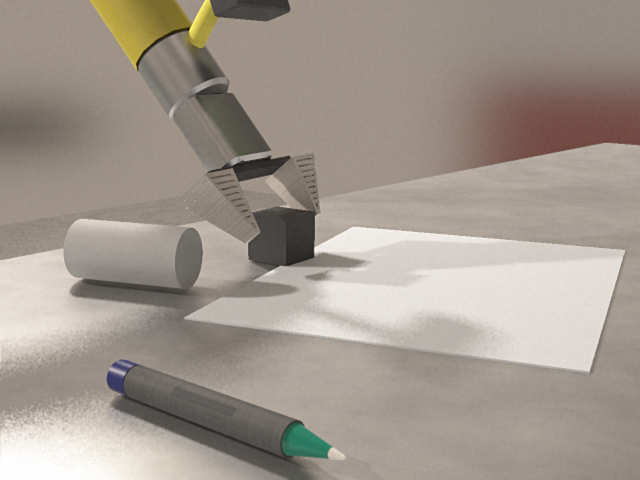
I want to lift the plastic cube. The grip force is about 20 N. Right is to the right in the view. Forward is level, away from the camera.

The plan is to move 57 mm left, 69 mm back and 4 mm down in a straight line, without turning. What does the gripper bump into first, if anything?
The plastic cube
